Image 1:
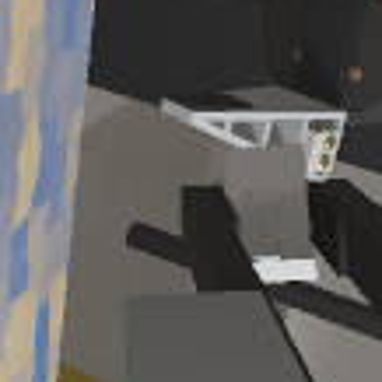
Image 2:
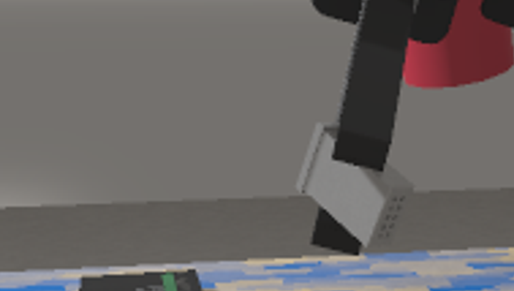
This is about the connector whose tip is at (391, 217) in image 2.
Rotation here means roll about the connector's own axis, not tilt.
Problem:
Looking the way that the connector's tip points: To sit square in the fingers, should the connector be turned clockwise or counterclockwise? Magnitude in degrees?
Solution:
clockwise, 13°

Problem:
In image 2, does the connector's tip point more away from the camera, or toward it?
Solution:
toward

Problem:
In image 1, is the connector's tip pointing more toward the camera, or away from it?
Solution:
away

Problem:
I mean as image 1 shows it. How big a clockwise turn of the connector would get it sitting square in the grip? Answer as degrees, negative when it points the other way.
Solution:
13

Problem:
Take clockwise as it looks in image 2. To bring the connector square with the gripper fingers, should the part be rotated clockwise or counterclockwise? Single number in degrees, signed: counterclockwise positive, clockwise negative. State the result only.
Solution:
13

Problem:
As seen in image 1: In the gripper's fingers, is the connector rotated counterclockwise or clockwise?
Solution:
counterclockwise
